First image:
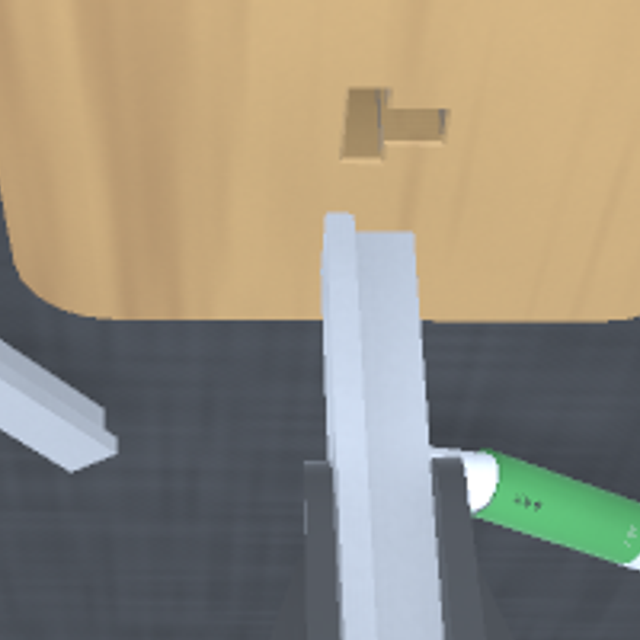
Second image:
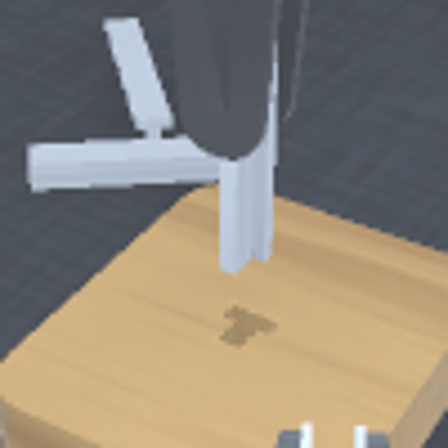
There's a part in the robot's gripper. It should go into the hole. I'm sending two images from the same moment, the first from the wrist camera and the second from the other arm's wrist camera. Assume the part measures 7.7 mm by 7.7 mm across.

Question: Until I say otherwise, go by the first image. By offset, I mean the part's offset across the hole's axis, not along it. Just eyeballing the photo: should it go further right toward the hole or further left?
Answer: It should go further right.
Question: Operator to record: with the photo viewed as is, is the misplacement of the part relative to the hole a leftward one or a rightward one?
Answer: Leftward
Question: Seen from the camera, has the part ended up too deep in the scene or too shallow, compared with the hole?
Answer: Too deep
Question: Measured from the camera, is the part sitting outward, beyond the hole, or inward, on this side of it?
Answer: Outward
